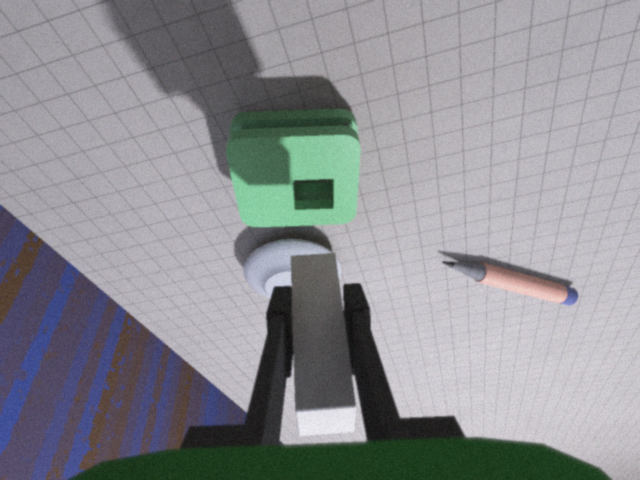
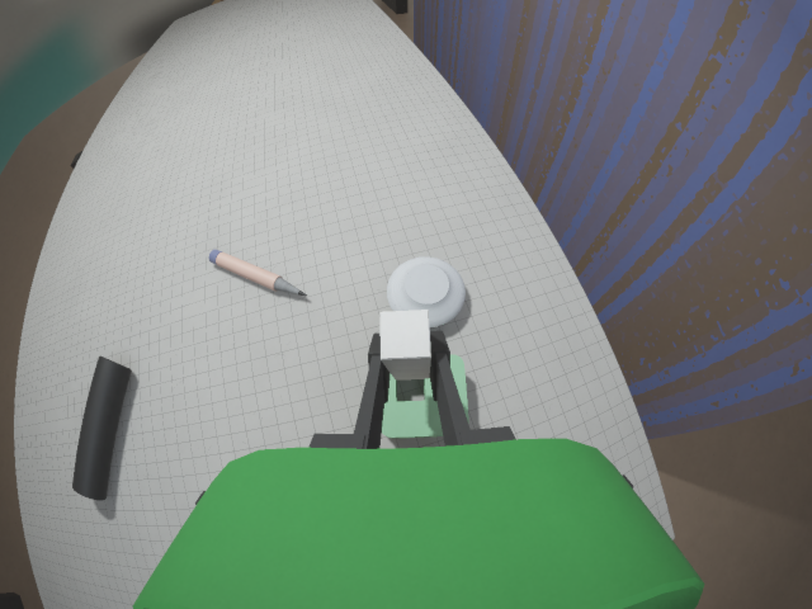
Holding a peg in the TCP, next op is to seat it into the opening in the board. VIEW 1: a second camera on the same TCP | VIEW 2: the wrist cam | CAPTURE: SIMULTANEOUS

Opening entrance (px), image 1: (313, 194)
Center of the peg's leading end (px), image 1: (313, 268)
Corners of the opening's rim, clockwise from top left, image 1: (291, 180), (334, 178), (333, 208), (294, 210)
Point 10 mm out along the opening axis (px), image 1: (314, 208)
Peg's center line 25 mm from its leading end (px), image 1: (317, 312)
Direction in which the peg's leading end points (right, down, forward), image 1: [-0.07, -0.69, 0.72]
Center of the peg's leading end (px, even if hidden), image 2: (411, 363)
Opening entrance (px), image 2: (410, 386)
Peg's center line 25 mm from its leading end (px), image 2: (409, 355)
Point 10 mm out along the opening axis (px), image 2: (410, 384)
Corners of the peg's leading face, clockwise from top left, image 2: (395, 348), (426, 347), (428, 378), (396, 379)
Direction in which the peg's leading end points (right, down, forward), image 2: [0.04, 0.35, 0.93]
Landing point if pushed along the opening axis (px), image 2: (411, 378)
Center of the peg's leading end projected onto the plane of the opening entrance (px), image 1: (311, 203)

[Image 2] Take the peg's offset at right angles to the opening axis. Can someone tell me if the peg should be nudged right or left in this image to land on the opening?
It should be nudged left.

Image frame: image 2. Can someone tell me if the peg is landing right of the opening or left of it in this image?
It's landing right of it.

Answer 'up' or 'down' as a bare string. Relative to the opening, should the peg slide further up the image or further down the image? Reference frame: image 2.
down

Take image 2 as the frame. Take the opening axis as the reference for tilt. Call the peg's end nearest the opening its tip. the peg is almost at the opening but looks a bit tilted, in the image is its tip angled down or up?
its tip is angled up.

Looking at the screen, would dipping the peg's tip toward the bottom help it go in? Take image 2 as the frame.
Yes

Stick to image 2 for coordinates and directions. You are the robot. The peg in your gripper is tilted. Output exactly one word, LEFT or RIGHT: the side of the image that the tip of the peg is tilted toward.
RIGHT

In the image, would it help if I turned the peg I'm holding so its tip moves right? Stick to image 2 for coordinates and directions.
No

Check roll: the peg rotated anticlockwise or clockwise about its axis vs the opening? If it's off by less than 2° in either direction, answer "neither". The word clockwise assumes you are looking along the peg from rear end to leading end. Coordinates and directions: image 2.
neither

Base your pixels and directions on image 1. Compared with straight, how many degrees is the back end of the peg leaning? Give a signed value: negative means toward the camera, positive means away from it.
-5°

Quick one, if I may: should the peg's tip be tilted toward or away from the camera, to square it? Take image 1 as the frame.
Toward
